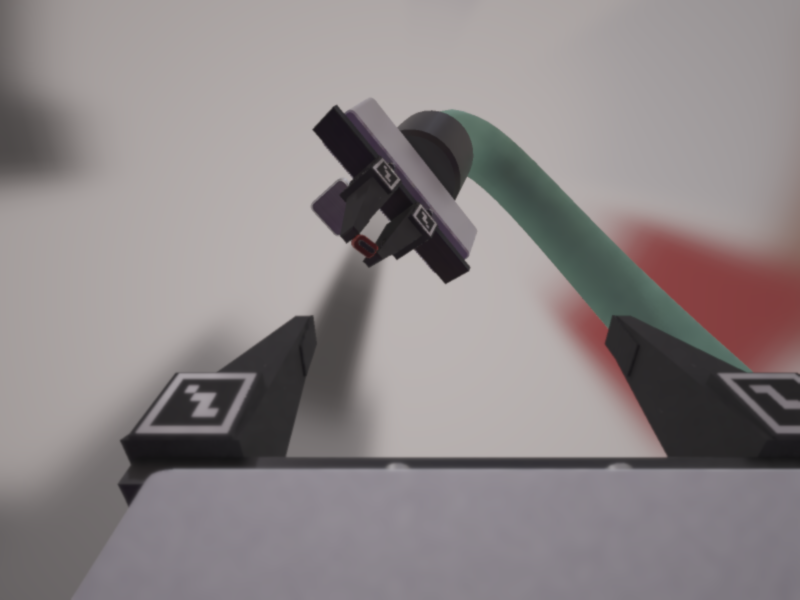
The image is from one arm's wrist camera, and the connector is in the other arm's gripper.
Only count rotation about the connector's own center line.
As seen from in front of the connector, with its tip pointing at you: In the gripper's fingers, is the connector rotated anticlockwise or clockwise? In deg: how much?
10° anticlockwise

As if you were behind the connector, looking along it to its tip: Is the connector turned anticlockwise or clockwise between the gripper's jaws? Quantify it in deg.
10° clockwise

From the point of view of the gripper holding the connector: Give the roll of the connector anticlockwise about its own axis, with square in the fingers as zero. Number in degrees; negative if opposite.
-10
